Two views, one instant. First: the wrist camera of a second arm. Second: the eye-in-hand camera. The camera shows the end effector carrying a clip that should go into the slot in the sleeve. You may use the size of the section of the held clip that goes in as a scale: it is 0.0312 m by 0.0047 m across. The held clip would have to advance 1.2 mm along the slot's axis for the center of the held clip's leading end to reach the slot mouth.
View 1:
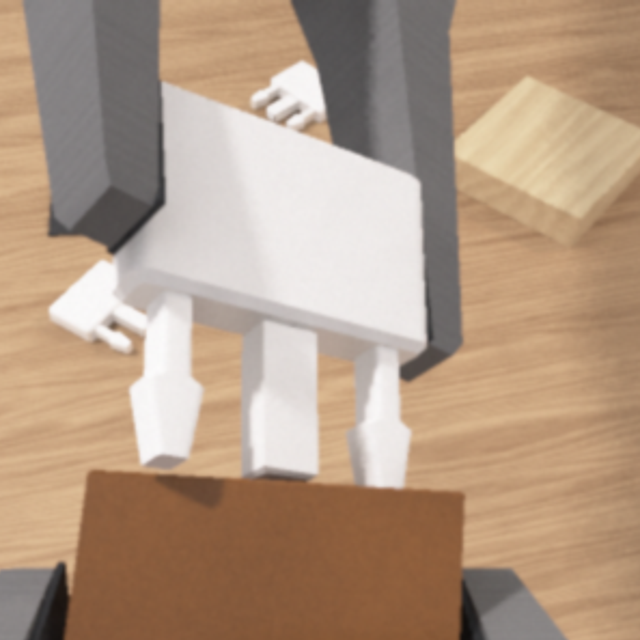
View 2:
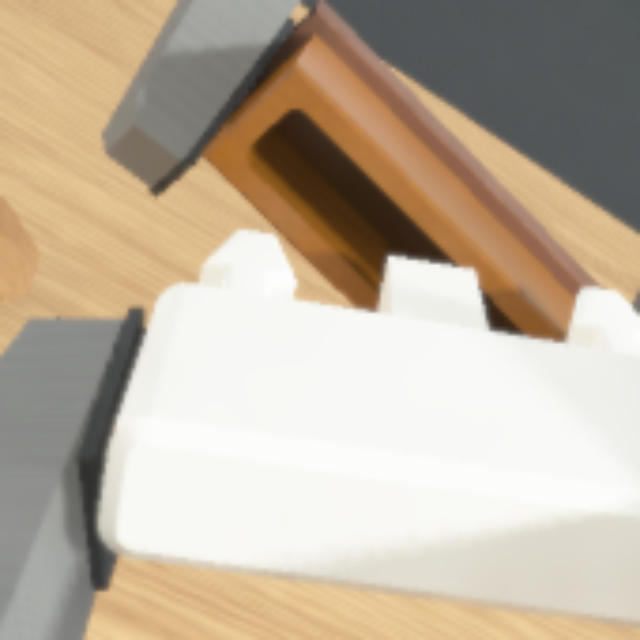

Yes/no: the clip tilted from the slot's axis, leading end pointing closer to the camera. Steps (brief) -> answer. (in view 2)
If it were straight, the clip would be seen about 15° from end-on
It's seen about 19° from end-on
Its back end leans 19 - 15 = 4° farther from the camera, so its leading end points closer to the camera
Final answer: yes
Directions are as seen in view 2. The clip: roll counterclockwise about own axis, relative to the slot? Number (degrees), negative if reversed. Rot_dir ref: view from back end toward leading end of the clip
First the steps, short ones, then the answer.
Across its leading end, its midline runs from (229, 259) to (615, 322)
Matched to the slot, that would run from (284, 155) to (557, 419)
So it's rolled about 35° counterclockwise
Final answer: +35
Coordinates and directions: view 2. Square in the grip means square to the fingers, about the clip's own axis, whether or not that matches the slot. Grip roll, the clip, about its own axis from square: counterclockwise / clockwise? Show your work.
Across its leading end, its midline runs from (229, 259) to (615, 322)
Square in the fingers, that would run from (226, 293) to (619, 289)
So it's rolled about 10° clockwise
Final answer: clockwise
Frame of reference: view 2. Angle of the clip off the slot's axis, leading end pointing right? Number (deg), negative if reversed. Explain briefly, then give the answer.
Leading end at (425, 291)
30 mm back along its center line: (449, 471)
If it were straight, that would be at (416, 439)
The difference has a component of 34.7 px right
At about 18.49 px/mm, that's 34.7 / 18.49 = 1.9 mm
Its back end leans asin(1.9 / 30) = 4° that way, so its leading end points left
Final answer: -4
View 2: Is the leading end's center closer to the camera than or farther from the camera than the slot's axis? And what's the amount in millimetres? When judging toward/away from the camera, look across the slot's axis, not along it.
0.1 mm closer
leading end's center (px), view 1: (279, 480)
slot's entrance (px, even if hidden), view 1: (277, 492)
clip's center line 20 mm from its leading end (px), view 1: (278, 297)
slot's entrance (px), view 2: (426, 288)
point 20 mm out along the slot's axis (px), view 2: (421, 375)
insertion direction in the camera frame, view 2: [-0.02, -0.23, 0.97]
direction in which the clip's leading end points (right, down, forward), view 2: [-0.08, -0.29, 0.95]
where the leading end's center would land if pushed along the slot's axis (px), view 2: (425, 287)
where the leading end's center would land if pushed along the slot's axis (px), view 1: (278, 492)
